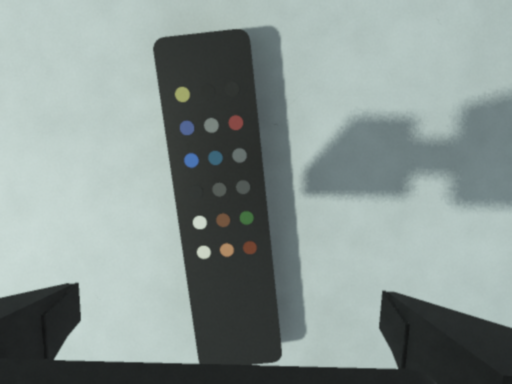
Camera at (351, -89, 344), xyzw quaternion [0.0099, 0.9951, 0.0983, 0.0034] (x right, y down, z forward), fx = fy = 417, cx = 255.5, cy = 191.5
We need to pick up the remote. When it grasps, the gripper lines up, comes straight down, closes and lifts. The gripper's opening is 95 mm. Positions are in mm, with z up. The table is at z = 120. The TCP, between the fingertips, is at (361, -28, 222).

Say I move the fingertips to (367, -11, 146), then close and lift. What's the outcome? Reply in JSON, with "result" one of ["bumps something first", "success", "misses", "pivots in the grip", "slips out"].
{"result": "misses"}

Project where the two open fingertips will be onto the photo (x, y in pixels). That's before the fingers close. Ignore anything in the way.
(134, 266) and (323, 271)
